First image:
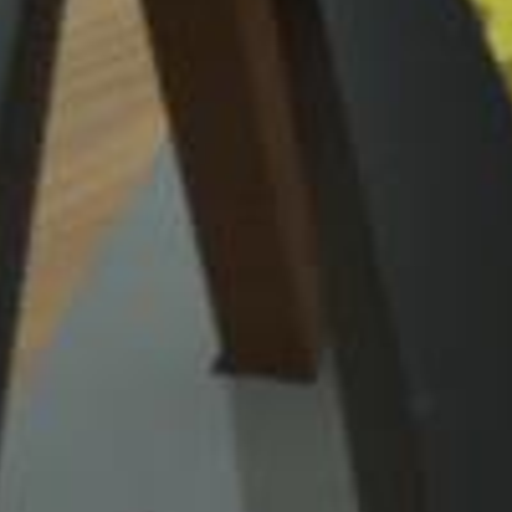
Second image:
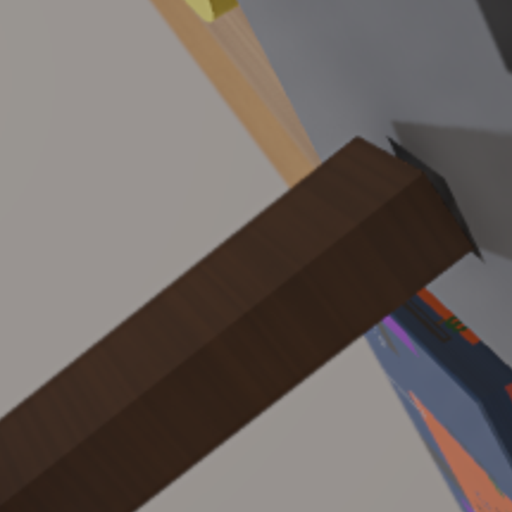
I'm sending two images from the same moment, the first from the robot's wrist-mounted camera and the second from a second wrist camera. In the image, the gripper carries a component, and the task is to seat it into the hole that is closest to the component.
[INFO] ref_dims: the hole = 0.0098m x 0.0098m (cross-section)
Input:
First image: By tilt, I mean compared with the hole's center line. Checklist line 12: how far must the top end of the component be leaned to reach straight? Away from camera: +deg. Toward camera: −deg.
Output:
4.2°
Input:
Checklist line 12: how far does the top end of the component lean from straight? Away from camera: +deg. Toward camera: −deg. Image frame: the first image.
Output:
-4.2°
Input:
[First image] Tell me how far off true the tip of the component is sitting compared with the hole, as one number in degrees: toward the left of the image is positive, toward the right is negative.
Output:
-8.3°
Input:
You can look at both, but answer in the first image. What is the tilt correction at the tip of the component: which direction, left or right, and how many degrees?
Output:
Left, 8.3°
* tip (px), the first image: [283, 345]
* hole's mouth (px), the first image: [267, 351]
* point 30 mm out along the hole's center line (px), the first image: [262, 110]
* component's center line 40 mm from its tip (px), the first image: [217, 37]
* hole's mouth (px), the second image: [434, 197]
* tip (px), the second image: [415, 189]
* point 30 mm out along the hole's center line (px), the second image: [140, 356]
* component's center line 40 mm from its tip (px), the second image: [68, 461]
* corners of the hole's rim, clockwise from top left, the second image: [385, 134], [444, 178], [485, 264], [424, 213]
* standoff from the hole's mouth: 1.1 mm
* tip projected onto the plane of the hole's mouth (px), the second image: [426, 182]
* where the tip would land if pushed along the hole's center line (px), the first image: [283, 354]
